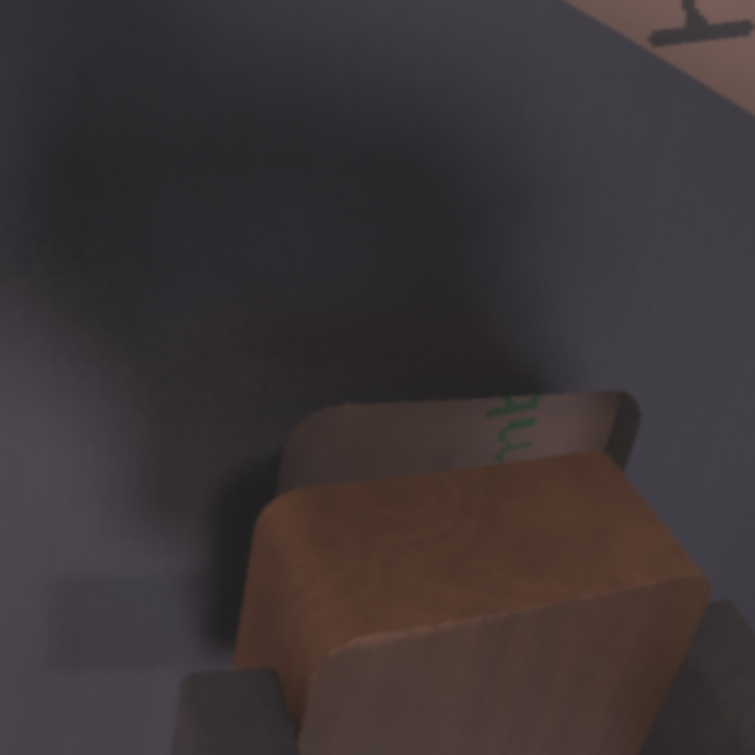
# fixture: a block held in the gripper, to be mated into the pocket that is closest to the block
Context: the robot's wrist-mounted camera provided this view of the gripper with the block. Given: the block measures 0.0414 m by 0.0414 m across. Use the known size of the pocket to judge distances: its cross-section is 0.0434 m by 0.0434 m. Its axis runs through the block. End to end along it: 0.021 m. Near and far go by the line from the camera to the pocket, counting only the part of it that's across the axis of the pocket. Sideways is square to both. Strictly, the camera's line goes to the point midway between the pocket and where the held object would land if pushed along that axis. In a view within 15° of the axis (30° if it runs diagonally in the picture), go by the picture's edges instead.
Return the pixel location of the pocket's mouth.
(441, 554)
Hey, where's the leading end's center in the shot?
(416, 616)
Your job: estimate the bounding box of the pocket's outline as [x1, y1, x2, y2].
[233, 387, 652, 695]
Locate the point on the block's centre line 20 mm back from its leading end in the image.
(481, 748)
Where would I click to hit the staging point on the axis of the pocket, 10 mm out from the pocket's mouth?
(468, 611)
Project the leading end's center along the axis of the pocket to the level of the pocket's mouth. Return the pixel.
(397, 572)
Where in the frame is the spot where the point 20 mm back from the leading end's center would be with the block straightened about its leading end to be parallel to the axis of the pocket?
(471, 749)
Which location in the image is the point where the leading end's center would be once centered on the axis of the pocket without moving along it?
(462, 597)
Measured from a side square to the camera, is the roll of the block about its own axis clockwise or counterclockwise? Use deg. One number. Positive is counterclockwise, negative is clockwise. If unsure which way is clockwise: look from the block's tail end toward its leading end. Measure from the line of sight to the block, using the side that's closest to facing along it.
-29
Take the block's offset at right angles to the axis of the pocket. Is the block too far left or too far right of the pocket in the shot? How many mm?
Left, 5.5 mm
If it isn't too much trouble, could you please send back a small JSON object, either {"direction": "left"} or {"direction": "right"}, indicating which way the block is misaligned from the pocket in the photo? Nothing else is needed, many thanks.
{"direction": "left"}
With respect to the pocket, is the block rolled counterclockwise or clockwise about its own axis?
counterclockwise
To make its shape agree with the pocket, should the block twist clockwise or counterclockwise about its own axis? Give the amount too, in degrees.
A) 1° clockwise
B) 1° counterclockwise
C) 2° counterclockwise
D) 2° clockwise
D
